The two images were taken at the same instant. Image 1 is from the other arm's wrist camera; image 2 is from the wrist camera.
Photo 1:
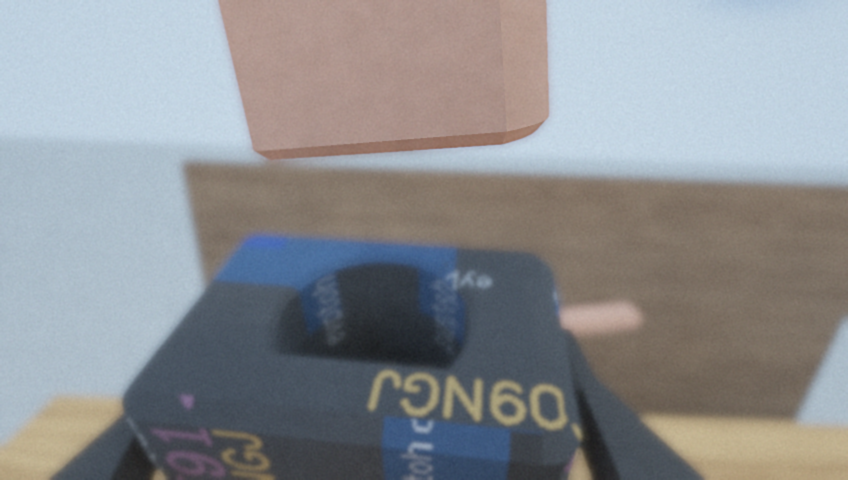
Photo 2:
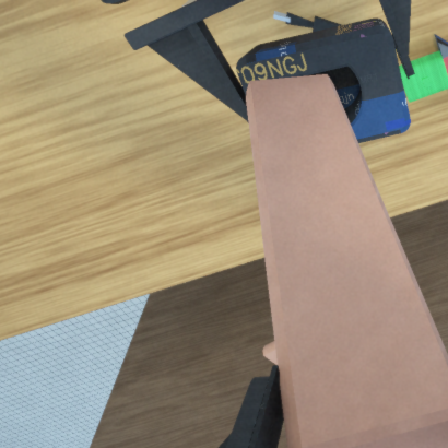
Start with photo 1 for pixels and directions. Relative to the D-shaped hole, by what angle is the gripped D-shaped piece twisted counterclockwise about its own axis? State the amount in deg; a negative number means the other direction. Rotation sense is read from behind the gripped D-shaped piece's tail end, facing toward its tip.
-10.4
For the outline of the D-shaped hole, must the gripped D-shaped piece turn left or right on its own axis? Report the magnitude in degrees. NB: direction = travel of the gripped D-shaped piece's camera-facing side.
right, 10.4 degrees
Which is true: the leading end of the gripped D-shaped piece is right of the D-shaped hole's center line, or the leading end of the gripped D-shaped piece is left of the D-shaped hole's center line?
right
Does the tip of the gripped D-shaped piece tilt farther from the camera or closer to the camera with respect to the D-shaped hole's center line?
closer
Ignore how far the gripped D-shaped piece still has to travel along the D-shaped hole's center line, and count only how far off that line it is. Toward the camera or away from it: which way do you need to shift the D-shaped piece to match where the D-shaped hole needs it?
Away
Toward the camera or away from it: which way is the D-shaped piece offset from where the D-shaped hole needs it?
Toward
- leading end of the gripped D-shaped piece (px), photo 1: (403, 141)
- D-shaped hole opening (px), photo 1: (373, 314)
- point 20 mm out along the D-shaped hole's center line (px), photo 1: (361, 195)
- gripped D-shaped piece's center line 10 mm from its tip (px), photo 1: (389, 31)
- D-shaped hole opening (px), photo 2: (323, 96)
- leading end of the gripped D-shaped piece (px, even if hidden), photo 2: (292, 100)
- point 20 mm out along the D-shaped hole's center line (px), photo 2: (320, 108)
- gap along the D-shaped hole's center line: 29.9 mm
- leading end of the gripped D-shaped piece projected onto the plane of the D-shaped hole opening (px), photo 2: (301, 82)
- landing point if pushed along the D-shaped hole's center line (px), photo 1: (411, 351)
